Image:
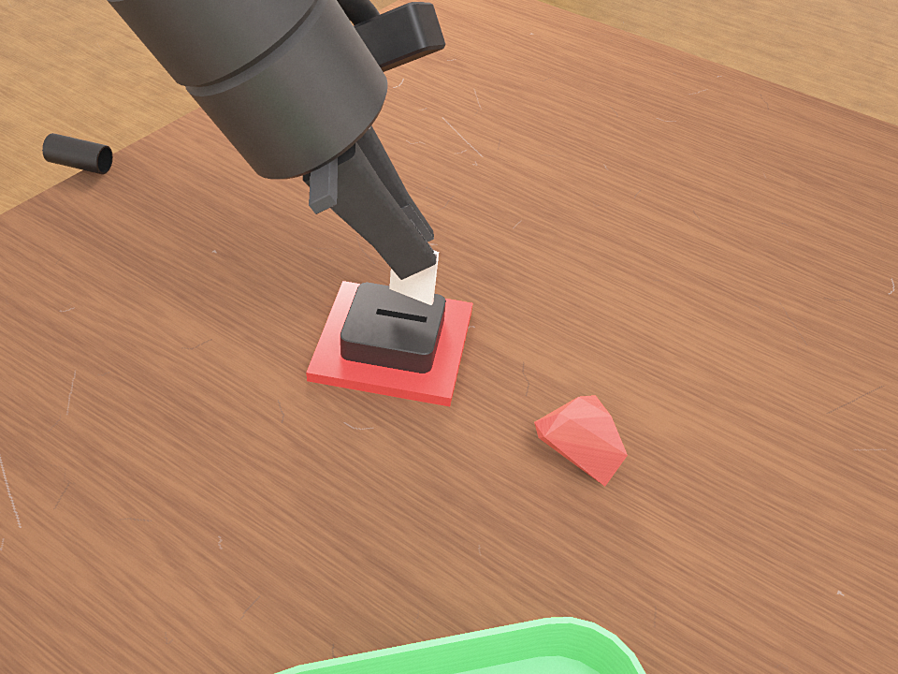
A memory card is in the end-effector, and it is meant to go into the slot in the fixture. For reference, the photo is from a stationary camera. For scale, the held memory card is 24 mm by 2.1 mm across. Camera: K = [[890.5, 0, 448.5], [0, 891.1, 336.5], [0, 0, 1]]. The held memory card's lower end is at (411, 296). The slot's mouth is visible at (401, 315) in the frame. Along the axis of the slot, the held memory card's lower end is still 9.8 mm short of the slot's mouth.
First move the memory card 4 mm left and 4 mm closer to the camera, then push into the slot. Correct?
Not yet. Swing the memory card's back end 3° closer to the camera, pivoting on its leading end. Twist it 16° counterclockwise, as seen from its back end. Then make that move, and slide it straight in.

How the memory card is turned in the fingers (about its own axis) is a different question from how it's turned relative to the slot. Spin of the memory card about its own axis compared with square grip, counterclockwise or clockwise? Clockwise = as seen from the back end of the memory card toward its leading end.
Clockwise
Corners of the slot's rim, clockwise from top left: (377, 308), (427, 317), (425, 322), (375, 314)
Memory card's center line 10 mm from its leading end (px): (412, 280)
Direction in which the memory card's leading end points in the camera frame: [-0.10, 0.75, 0.66]
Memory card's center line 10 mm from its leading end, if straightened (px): (412, 281)
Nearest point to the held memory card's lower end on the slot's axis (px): (402, 301)
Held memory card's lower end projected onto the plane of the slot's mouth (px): (410, 310)
